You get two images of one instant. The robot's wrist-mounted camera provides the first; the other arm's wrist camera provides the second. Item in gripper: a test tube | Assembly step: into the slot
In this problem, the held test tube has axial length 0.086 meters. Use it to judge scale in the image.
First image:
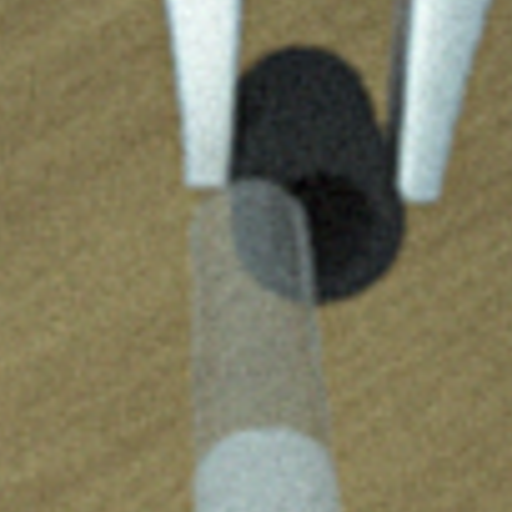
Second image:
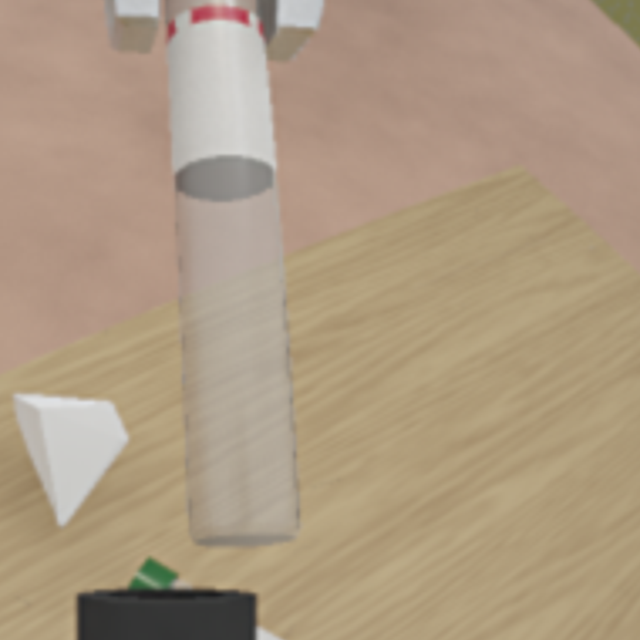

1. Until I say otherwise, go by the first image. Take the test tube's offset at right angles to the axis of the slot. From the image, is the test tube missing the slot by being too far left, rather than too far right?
Yes
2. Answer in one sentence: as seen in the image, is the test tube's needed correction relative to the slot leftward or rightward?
Its needed correction is rightward.
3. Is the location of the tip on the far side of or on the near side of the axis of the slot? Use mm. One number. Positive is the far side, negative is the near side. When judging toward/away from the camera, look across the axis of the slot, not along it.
-3
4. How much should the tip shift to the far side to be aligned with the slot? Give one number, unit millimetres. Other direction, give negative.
3
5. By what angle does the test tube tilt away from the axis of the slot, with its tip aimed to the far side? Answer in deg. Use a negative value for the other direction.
-10
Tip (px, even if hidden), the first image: (247, 224)
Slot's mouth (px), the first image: (319, 225)
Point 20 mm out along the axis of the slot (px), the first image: (332, 298)
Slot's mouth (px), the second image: (166, 594)
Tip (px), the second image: (245, 540)
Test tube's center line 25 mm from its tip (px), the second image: (233, 318)
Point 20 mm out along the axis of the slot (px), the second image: (166, 409)
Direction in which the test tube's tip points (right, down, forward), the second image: [0.03, 0.99, -0.17]
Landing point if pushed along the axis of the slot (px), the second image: (244, 595)
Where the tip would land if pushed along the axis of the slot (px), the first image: (246, 204)
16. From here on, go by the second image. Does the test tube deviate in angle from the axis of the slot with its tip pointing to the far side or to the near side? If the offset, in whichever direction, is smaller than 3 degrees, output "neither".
Near side
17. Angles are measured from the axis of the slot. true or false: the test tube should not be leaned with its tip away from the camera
false
